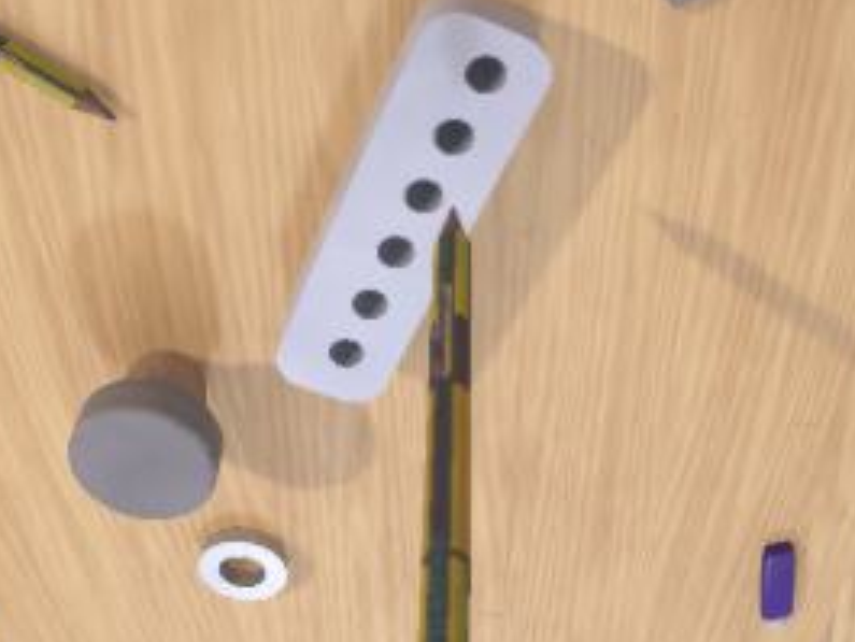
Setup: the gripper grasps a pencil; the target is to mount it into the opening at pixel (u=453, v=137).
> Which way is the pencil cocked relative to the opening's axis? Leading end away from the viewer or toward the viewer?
toward
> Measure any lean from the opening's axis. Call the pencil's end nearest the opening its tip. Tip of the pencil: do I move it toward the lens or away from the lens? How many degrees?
Away from the lens, 11°
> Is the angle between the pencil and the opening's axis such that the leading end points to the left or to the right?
right
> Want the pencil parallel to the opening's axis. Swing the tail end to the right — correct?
yes
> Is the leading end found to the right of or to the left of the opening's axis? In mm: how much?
1 mm left
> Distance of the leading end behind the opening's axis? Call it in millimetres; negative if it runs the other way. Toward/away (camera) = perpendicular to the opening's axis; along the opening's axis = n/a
8
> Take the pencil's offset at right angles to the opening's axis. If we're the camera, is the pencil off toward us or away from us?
away from us
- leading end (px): (453,208)
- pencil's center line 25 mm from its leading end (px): (451,296)
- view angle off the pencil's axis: 39°
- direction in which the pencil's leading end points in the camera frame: [0.03, -0.83, 0.55]
